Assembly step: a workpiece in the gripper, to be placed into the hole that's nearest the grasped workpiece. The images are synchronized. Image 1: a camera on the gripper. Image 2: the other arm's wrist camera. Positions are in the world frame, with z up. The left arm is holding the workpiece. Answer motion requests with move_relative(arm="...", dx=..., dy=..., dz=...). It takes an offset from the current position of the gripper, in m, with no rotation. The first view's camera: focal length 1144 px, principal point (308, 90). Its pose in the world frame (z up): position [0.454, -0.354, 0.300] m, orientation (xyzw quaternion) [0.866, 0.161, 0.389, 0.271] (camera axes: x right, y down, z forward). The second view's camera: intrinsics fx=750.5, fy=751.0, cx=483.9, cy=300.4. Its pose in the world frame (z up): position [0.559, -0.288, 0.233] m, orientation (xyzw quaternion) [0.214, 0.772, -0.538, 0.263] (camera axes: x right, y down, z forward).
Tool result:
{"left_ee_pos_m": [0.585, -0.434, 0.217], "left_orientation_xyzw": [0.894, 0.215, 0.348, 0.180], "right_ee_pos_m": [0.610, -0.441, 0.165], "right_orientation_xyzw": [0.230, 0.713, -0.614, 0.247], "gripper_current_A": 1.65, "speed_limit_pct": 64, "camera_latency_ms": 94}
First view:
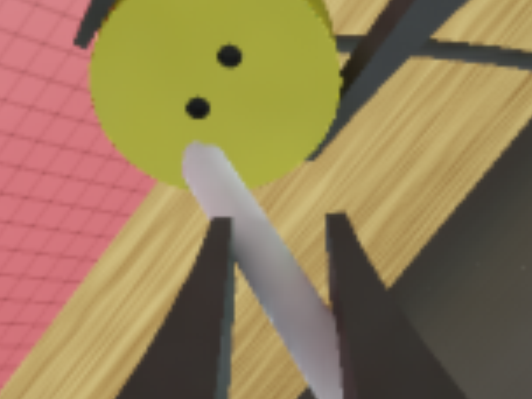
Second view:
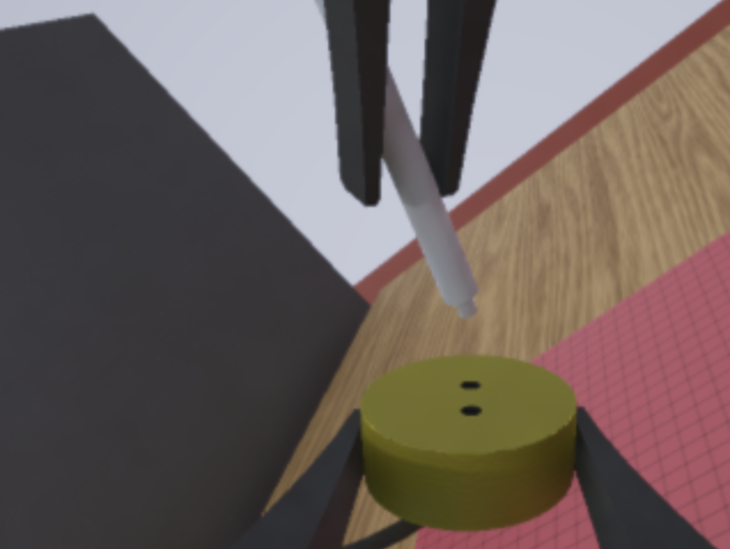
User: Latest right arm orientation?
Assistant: [0.230, 0.713, -0.614, 0.247]
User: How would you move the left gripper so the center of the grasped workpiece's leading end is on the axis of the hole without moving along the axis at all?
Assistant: move_relative(arm="left", dx=0.000, dy=0.000, dz=0.000)
